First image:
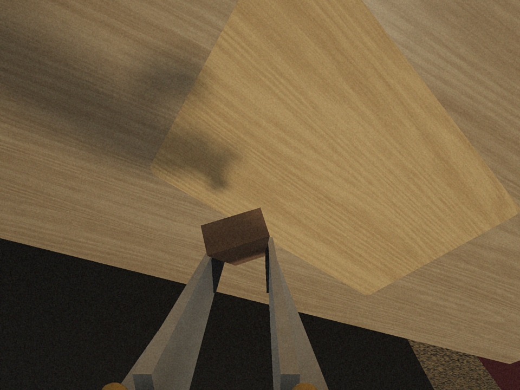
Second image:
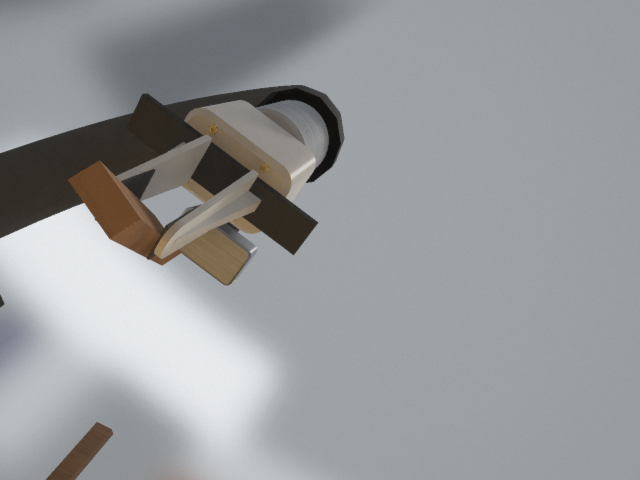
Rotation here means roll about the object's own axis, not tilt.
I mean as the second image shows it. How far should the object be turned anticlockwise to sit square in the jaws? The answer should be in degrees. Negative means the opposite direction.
18
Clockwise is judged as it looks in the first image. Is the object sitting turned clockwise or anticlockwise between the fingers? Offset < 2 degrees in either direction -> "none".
anticlockwise
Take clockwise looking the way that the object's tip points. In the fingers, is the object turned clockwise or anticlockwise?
anticlockwise
